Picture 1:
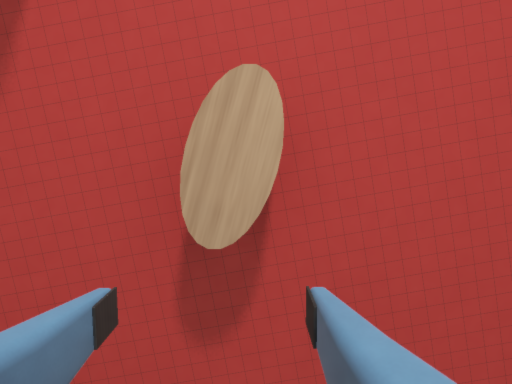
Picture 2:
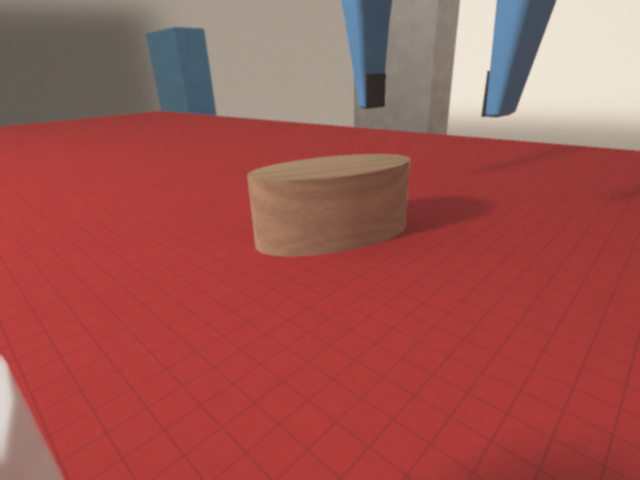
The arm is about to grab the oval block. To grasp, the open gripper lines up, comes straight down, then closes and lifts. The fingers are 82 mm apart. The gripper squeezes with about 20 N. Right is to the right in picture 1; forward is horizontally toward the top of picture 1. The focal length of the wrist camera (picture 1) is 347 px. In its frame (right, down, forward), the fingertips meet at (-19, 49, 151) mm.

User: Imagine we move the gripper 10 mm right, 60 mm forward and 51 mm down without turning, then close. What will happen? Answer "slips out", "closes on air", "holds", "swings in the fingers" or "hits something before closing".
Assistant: holds

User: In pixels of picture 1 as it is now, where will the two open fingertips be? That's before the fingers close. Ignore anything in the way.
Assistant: (167, 165) and (312, 164)
